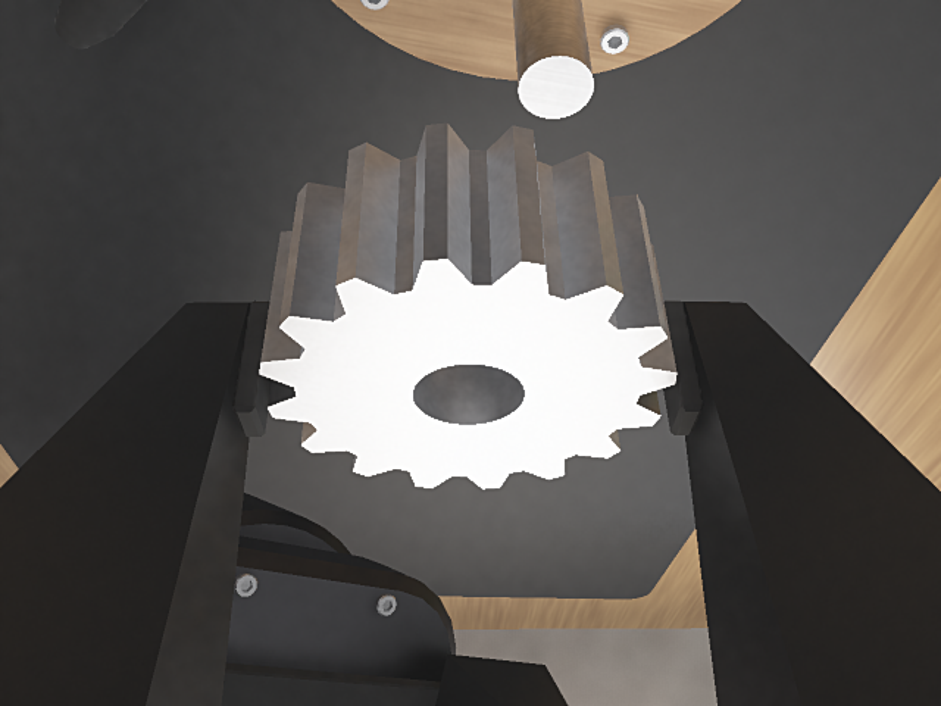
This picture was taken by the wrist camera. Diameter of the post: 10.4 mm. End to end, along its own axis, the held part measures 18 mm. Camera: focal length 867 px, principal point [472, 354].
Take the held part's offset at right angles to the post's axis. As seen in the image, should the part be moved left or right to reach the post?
Right
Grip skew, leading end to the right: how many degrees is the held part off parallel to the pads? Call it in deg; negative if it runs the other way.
0
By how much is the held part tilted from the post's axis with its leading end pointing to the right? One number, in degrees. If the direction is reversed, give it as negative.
0
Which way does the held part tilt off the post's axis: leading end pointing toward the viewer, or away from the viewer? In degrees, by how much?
0 degrees
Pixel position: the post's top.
[556, 88]
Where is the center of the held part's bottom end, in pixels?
[466, 269]
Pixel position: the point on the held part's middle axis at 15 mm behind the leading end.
[468, 376]
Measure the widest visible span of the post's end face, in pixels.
76 px
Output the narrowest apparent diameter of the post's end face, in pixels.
61 px
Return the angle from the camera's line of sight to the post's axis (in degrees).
38 degrees
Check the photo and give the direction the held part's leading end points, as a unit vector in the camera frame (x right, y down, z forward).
[-0.02, -0.81, 0.58]
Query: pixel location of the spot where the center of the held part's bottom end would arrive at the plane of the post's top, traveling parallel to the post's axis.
[464, 89]
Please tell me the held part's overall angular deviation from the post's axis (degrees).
0 degrees
